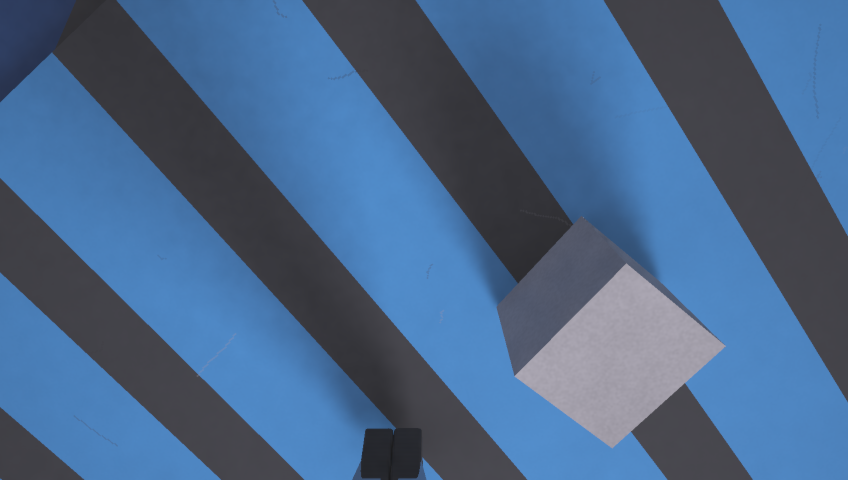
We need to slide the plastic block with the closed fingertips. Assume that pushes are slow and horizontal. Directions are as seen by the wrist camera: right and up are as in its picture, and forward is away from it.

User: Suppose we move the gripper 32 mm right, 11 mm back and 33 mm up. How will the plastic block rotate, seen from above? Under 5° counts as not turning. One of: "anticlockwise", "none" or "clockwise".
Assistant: clockwise
